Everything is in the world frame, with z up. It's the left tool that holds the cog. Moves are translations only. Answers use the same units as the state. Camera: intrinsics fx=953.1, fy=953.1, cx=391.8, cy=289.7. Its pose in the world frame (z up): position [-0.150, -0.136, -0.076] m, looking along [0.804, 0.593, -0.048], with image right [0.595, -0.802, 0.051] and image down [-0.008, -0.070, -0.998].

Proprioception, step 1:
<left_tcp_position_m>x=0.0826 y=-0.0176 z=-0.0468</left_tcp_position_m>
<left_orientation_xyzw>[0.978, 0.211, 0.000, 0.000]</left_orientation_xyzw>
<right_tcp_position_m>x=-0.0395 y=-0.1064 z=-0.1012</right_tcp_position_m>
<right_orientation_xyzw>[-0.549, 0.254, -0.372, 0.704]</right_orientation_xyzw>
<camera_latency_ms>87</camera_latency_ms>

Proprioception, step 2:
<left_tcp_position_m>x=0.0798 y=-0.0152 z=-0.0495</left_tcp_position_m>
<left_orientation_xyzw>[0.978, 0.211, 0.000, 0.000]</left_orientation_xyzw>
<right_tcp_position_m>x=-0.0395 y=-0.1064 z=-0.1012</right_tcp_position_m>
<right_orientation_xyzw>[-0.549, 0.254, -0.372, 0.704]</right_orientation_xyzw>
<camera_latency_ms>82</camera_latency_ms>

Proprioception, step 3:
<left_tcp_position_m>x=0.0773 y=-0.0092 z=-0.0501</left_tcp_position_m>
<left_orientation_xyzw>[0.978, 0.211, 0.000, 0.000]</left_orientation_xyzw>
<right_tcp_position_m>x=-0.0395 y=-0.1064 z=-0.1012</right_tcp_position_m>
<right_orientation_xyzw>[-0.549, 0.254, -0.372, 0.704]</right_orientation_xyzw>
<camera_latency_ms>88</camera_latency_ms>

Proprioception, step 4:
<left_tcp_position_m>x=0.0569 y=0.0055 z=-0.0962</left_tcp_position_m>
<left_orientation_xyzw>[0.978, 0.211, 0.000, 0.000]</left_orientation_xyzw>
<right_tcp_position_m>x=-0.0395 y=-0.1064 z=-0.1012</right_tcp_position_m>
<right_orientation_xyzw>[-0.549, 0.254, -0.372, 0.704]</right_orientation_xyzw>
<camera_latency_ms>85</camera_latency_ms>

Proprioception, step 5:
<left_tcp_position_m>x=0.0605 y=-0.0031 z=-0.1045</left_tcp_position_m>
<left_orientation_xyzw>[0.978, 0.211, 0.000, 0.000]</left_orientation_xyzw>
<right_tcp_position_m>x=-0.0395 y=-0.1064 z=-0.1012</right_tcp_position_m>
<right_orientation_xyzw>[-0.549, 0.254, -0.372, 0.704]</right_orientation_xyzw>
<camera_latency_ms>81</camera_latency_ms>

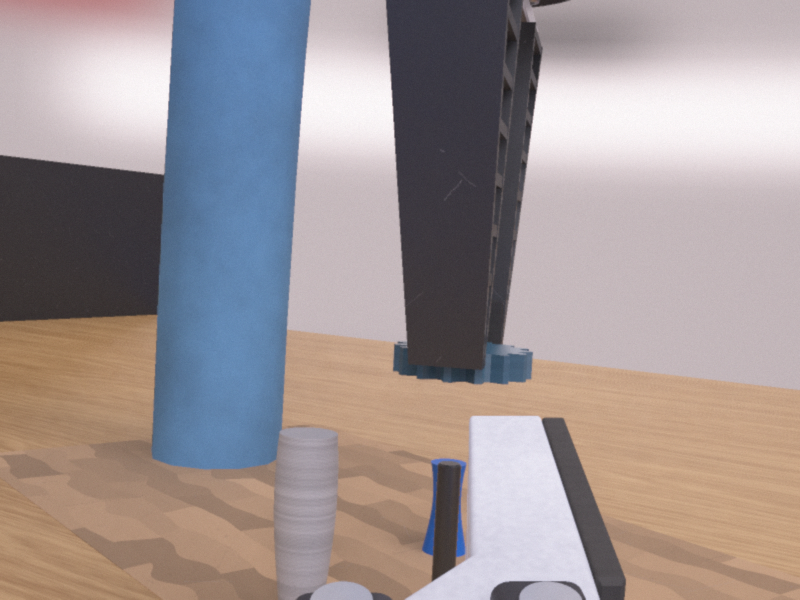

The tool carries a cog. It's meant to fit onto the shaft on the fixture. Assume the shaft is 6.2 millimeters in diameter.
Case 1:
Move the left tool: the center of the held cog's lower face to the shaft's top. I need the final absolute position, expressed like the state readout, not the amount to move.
x=0.0593 y=-0.0017 z=-0.1281
